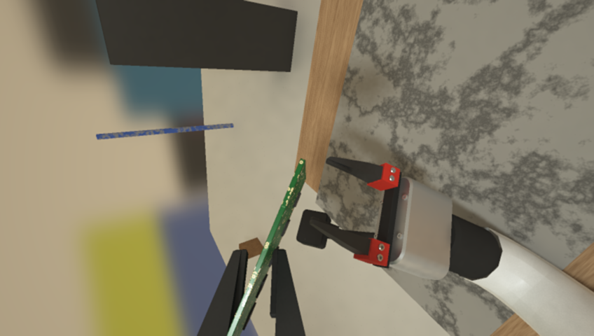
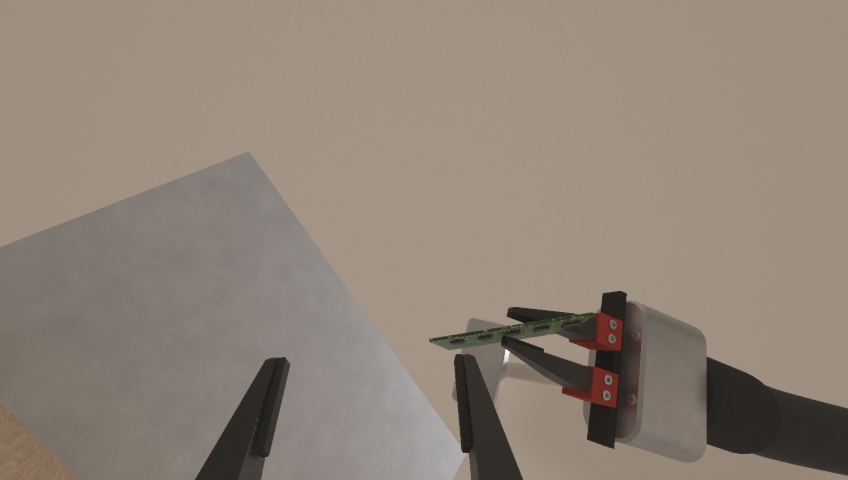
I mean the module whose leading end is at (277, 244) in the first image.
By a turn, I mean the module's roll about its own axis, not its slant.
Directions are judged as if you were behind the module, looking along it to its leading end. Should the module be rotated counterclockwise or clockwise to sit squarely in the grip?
counterclockwise
